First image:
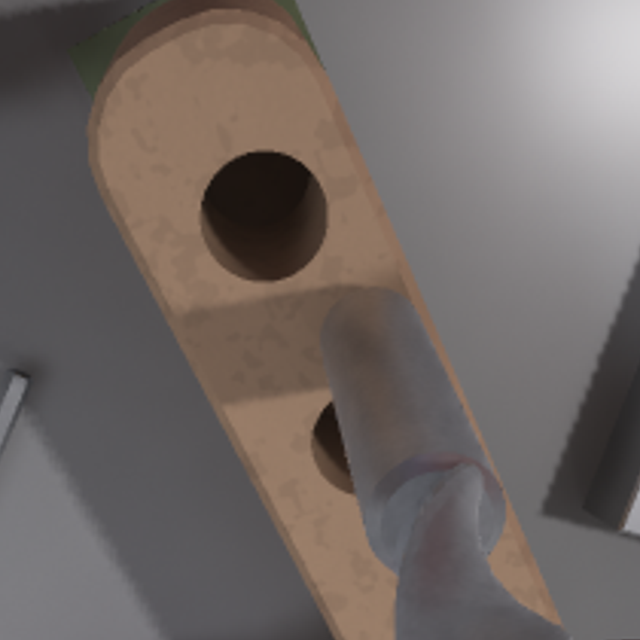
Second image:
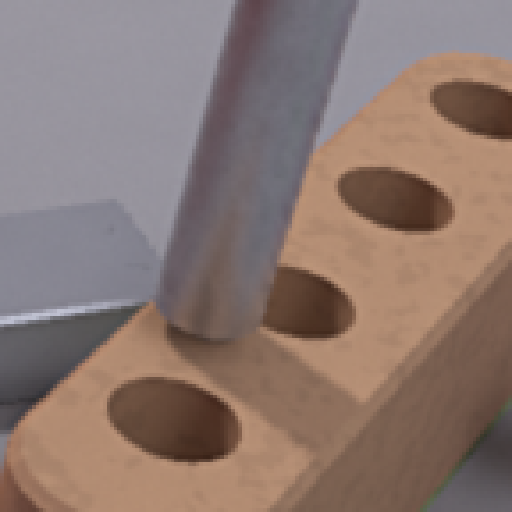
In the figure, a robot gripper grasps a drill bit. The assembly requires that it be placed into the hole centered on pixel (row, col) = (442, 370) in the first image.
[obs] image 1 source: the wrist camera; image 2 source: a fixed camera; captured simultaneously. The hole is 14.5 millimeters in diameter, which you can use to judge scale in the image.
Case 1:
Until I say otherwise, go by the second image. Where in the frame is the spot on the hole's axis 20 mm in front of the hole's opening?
(337, 152)
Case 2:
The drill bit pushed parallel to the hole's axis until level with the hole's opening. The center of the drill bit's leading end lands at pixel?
(201, 328)
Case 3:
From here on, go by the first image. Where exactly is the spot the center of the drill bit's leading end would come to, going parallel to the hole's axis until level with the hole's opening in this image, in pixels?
(369, 331)
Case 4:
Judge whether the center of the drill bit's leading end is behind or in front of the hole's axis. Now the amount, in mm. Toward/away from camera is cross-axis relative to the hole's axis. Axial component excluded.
in front, 13.2 mm
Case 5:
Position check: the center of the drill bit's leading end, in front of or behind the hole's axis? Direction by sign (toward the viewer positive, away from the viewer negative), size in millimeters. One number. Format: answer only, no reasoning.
13.2
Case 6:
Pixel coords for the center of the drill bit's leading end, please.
(370, 335)
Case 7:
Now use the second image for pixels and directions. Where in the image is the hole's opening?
(292, 301)
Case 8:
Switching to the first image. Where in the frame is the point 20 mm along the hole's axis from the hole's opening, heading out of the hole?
(389, 507)
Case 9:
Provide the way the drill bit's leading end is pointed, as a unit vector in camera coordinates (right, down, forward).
[-0.05, -0.51, 0.86]
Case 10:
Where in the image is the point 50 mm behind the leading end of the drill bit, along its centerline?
(434, 515)
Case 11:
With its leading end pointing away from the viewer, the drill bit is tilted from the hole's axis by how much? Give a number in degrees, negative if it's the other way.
-1
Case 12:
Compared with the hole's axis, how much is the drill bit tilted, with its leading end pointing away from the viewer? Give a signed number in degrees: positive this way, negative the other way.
-1
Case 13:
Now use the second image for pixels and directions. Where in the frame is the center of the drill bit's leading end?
(204, 316)
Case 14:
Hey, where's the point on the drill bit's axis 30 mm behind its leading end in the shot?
(272, 81)
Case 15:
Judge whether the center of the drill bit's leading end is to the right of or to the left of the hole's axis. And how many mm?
left, 8.9 mm
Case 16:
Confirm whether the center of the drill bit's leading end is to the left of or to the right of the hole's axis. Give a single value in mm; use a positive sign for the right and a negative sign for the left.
-8.9
